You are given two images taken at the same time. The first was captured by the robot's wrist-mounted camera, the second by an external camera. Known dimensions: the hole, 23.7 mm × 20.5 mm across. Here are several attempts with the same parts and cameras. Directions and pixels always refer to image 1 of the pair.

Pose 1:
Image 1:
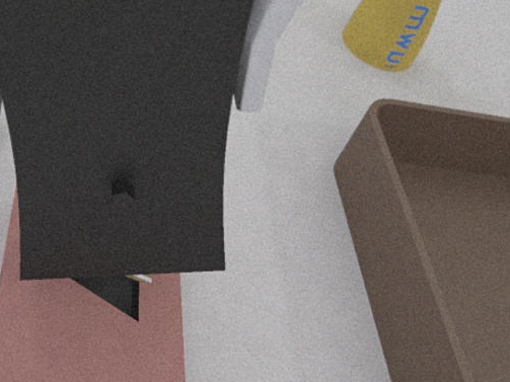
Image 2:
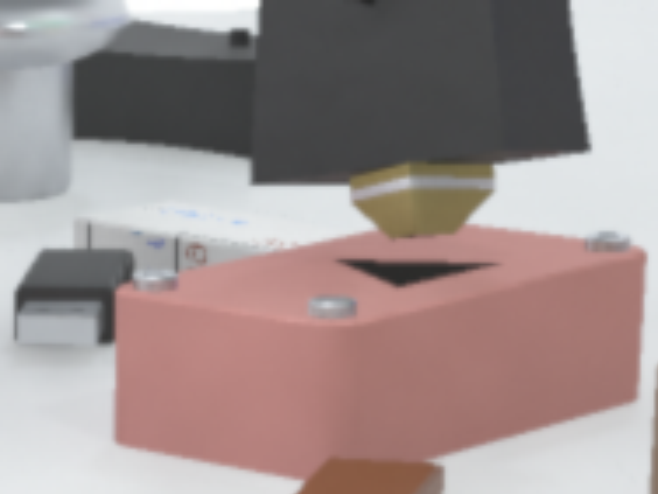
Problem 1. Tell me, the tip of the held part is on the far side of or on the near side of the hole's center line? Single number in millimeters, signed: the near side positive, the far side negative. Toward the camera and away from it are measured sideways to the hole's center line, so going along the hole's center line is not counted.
+0.5

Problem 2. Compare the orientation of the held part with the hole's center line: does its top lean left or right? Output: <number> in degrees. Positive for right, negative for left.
-13

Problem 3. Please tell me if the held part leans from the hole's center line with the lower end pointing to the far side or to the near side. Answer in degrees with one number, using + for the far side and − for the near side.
-4

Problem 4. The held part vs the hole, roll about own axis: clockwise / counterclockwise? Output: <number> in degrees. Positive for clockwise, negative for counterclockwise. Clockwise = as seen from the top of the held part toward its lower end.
-2

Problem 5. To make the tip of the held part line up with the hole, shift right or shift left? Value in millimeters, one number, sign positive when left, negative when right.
+2.5
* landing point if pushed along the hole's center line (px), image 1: (119, 276)

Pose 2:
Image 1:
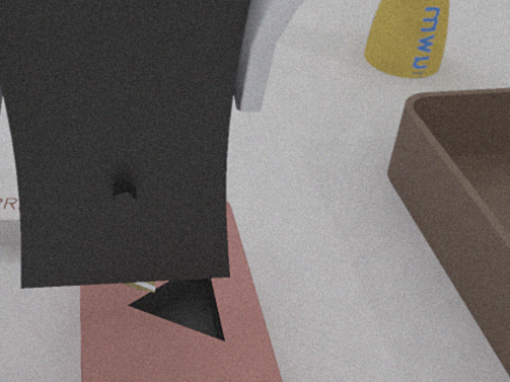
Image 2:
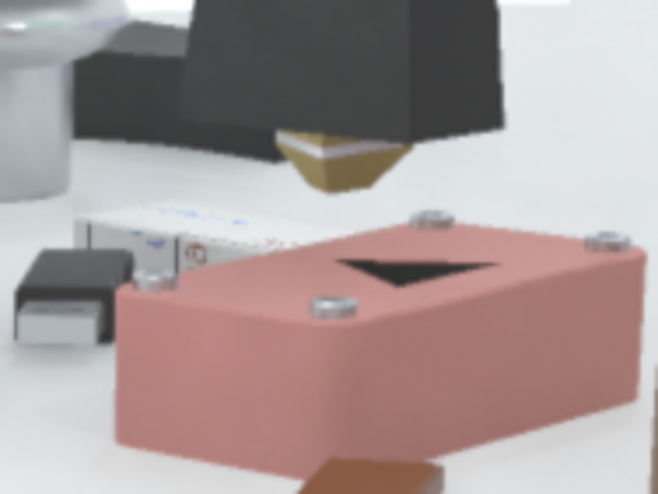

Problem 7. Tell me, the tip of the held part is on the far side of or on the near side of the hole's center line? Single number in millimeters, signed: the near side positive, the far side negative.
+1.2

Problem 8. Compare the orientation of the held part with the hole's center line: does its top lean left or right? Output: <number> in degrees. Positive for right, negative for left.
0

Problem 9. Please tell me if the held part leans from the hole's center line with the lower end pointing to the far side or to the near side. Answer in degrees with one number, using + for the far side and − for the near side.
-1

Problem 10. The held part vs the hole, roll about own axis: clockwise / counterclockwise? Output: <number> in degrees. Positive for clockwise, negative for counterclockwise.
+3

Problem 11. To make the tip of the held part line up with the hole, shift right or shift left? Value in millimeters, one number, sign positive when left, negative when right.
-13.5
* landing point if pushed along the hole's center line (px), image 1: (127, 304)
